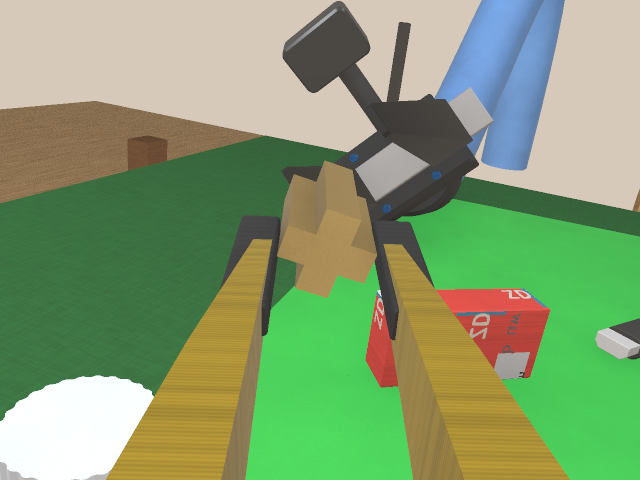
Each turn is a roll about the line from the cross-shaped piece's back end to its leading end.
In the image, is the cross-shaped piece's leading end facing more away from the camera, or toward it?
Away
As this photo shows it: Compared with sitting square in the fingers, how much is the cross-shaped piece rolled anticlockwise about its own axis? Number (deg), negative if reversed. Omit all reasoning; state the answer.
-17
